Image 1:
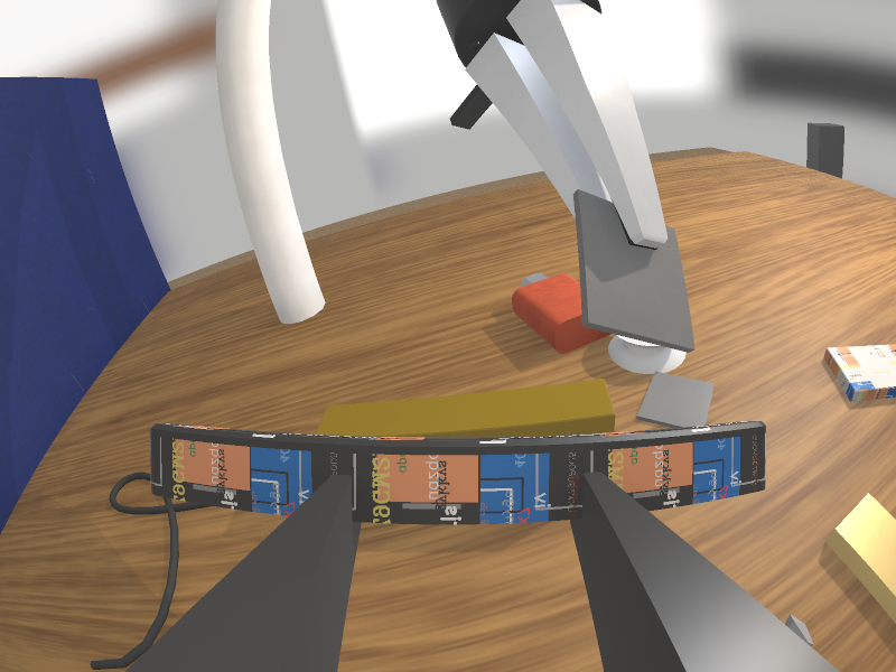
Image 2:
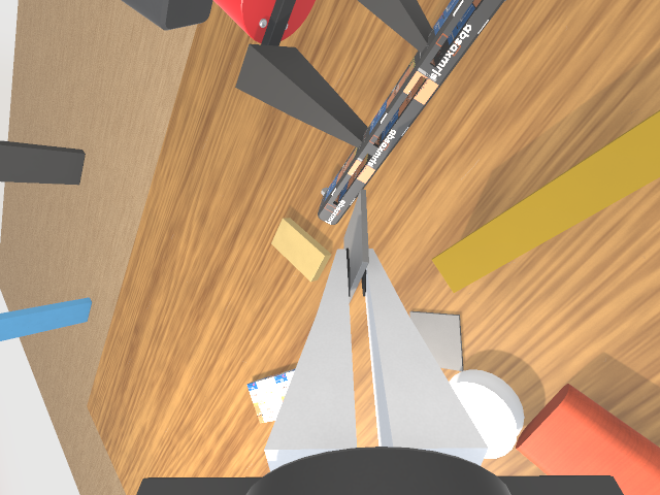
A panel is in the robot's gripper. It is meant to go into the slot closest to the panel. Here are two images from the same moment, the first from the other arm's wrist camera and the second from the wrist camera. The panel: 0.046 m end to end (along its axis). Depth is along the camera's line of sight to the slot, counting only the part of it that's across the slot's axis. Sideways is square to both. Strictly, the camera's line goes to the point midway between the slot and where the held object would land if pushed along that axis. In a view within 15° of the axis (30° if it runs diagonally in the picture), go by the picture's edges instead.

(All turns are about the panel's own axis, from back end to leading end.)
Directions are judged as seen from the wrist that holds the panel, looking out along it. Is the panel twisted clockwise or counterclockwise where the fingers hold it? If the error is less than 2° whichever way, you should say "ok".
Clockwise
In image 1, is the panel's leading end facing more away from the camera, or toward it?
Toward
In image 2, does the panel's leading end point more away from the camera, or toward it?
Away
